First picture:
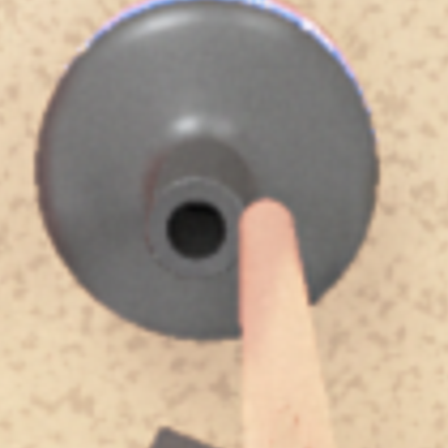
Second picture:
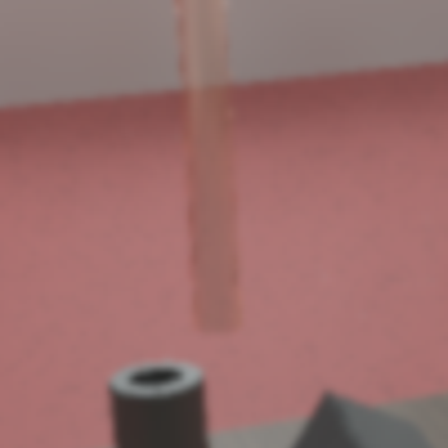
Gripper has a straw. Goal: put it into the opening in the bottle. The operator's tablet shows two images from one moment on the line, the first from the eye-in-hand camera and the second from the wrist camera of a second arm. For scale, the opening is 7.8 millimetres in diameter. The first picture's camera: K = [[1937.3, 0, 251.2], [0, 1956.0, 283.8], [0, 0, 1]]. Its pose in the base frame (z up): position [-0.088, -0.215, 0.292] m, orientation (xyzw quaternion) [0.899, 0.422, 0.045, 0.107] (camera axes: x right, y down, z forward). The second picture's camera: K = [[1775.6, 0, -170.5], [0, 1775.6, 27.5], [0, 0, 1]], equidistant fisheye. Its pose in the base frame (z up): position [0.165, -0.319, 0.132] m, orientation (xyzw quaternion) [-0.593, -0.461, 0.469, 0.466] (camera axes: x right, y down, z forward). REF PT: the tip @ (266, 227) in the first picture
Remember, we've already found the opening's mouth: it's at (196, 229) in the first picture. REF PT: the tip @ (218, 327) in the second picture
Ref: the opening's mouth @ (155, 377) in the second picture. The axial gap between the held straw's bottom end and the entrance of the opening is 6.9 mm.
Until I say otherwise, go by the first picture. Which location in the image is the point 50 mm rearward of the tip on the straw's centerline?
(275, 309)
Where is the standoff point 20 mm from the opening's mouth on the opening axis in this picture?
(190, 264)
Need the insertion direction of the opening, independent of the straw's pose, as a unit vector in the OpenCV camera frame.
[0.01, -0.23, 0.97]
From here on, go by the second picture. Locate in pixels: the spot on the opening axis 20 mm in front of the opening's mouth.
(143, 236)
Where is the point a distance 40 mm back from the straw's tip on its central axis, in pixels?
(202, 30)
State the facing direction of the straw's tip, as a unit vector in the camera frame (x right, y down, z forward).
[0.09, 0.99, 0.10]
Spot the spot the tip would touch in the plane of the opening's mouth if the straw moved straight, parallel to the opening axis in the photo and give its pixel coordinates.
(221, 375)
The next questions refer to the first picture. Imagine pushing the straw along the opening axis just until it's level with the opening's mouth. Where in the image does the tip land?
(266, 216)
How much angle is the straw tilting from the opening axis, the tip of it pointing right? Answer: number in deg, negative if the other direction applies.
-1
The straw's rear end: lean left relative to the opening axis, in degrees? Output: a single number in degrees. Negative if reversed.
-1
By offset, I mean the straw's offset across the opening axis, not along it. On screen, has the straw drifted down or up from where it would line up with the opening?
Up
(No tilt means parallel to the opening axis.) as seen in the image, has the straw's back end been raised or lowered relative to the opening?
it's been raised.
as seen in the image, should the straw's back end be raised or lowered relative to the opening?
it should be lowered.
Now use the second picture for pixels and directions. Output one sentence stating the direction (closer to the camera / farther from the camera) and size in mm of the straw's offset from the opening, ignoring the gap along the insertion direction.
The straw is 1.7 mm closer to the camera.
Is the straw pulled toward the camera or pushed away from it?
pulled
